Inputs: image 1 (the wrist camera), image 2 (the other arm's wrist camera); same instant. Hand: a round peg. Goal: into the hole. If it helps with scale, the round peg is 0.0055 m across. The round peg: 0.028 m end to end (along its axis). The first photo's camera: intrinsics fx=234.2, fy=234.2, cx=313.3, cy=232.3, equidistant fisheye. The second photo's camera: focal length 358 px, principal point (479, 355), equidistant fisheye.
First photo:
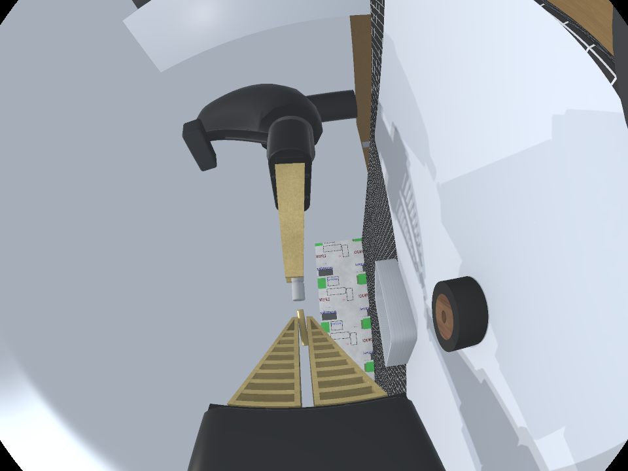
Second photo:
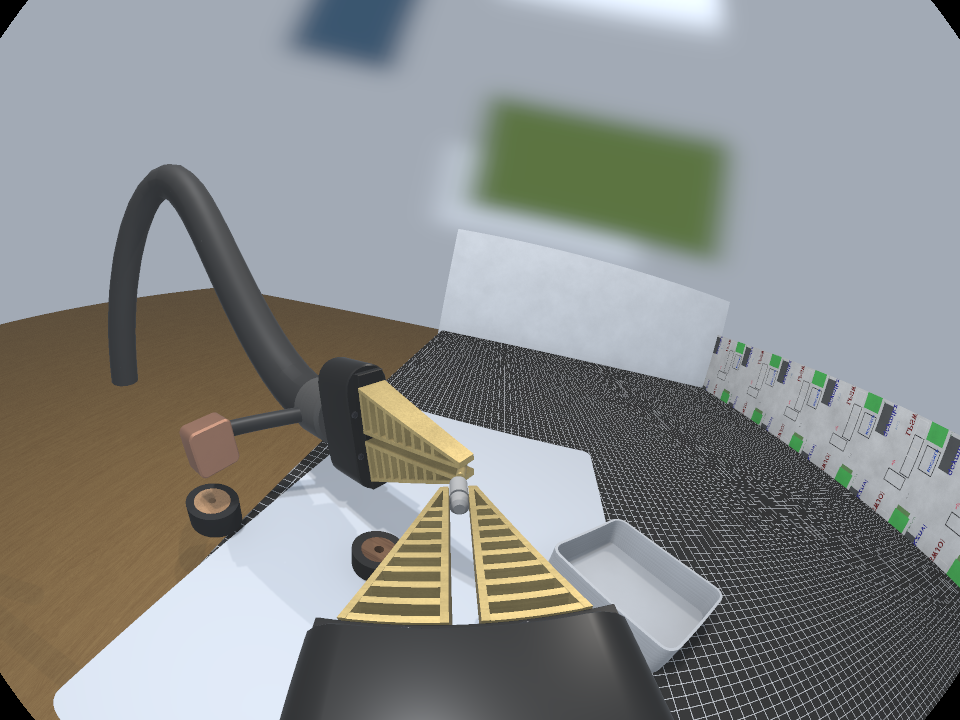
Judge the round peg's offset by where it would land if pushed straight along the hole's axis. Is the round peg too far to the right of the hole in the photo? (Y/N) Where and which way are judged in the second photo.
Y
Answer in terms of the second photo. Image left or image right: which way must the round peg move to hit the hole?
Image left
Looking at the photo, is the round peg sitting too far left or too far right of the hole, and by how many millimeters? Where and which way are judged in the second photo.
Too far right, 1.2 mm
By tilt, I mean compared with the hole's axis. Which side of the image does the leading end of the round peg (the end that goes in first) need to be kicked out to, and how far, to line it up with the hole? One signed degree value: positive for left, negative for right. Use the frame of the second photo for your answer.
-7°
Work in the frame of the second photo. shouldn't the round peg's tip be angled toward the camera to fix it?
no
